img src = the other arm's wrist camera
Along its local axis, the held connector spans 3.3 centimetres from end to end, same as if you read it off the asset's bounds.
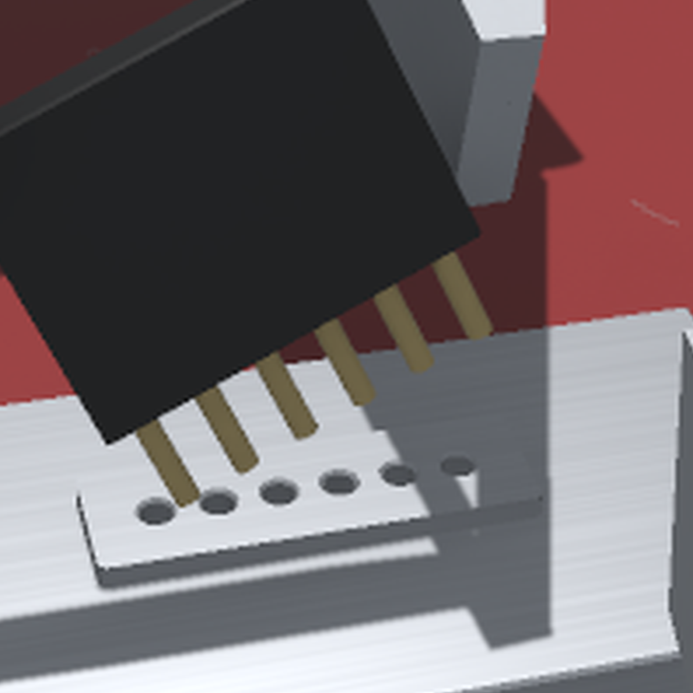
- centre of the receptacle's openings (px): [309, 487]
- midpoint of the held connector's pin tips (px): [335, 415]
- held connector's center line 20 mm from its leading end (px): [216, 195]
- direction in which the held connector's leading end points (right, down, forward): [0.43, 0.82, 0.37]
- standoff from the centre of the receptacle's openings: 0.0129 m
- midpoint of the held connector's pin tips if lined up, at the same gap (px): [312, 360]
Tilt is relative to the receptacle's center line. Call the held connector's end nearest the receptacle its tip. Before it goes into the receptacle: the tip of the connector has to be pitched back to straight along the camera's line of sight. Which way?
Away from the lens
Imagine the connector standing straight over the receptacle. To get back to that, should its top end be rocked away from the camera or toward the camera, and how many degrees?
Toward the camera, 9 degrees.
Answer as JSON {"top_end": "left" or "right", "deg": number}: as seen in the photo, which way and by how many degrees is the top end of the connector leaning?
{"top_end": "left", "deg": 27}
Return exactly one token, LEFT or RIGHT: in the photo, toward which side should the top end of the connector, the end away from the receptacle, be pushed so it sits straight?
RIGHT
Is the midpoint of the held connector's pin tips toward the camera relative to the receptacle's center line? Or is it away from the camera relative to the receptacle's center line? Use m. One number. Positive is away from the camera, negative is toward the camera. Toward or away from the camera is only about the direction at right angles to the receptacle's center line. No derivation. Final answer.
-0.0068
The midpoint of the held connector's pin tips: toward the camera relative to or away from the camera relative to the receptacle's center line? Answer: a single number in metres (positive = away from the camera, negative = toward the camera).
-0.0068
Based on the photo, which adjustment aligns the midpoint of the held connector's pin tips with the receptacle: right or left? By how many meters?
0.0019 m left
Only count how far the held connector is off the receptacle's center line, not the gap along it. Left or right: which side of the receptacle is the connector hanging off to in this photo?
right
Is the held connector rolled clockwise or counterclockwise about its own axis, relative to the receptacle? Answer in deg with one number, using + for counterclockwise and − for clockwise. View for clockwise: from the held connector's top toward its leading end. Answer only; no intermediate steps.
+3
